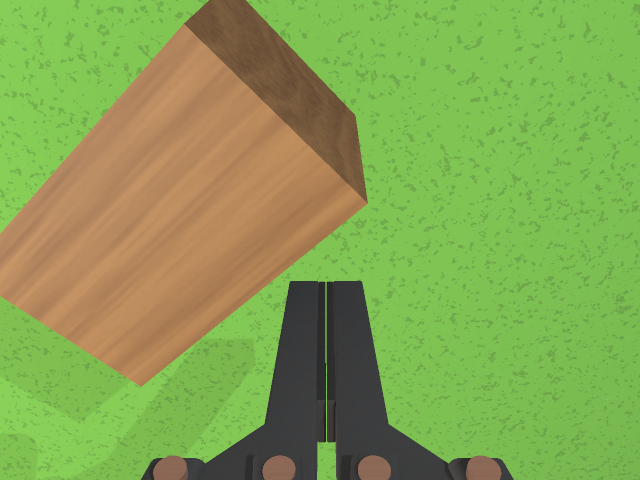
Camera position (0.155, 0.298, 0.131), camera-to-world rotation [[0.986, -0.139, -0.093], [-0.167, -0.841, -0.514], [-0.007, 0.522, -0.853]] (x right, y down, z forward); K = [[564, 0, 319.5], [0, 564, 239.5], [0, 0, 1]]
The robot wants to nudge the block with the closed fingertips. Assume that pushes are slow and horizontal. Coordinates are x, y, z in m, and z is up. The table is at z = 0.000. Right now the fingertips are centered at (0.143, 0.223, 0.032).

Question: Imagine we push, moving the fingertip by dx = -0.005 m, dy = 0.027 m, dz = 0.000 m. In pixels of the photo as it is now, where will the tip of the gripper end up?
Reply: (275, 193)

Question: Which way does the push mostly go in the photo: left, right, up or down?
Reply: up

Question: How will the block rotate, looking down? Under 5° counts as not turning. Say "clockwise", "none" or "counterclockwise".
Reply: counterclockwise
